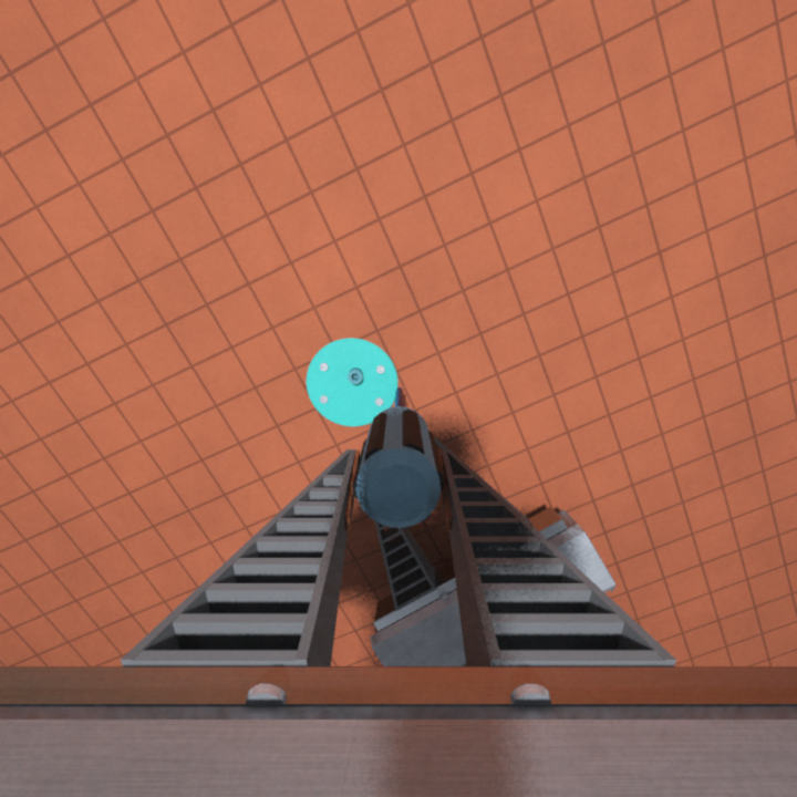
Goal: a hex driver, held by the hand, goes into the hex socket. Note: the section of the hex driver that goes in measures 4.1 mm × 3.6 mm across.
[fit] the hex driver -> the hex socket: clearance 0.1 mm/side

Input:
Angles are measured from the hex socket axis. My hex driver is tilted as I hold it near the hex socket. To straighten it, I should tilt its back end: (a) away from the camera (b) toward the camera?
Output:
a

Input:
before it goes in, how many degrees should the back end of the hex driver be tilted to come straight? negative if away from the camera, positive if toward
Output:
-4.8°

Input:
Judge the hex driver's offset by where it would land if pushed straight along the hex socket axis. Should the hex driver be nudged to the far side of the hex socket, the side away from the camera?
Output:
No

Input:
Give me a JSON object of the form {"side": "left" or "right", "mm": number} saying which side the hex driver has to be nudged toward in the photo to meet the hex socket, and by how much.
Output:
{"side": "left", "mm": 24.3}

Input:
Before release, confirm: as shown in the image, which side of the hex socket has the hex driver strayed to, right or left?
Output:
Right

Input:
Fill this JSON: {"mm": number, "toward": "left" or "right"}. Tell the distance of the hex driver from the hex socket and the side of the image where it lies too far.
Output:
{"mm": 24.3, "toward": "right"}

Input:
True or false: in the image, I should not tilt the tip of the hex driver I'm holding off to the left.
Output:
False

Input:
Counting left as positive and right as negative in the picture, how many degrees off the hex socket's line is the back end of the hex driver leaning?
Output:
2.0°
